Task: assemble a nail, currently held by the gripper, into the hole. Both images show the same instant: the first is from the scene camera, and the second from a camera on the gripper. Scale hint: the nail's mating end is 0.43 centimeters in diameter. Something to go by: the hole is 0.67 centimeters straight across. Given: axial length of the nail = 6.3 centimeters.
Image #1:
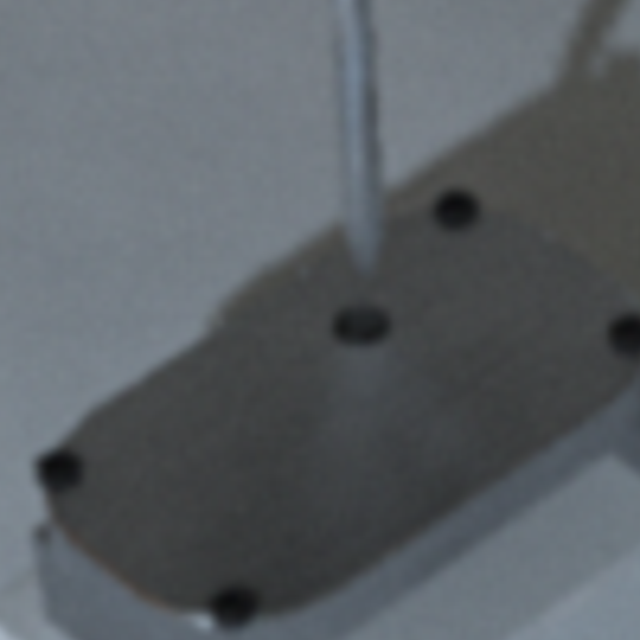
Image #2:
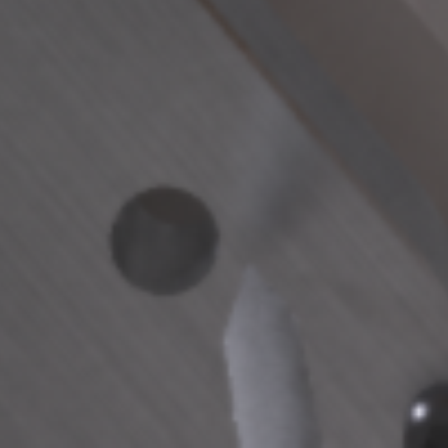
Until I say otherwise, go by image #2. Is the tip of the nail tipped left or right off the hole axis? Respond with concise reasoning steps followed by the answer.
Tip at [250, 271]
10 mm back along its center line: [269, 376]
If it were straight, that would be at [233, 375]
The difference has a component of 35.8 px right
At about 17.99 px/mm, that's 35.8 / 17.99 = 2.0 mm
Its back end leans asin(2.0 / 10) = 12° that way, so its tip points left
Final answer: left
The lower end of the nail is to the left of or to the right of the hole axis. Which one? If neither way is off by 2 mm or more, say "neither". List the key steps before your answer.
Tip at [250, 271], hole at [164, 241]
Gap along the axis ≈ 1.5 mm
Pushed straight in, it lands at [253, 257]
Its miss has a component of 89.6 px right
Scale that way ≈ 16.4 px/mm
Offset = 89.6 / 16.4 = 5.5 mm
Final answer: right
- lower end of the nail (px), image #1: [367, 281]
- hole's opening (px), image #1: [361, 325]
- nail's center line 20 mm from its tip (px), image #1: [358, 125]
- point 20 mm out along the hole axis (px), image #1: [349, 192]
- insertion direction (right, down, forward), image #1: [0.00, 0.64, 0.77]
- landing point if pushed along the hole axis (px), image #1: [368, 291]
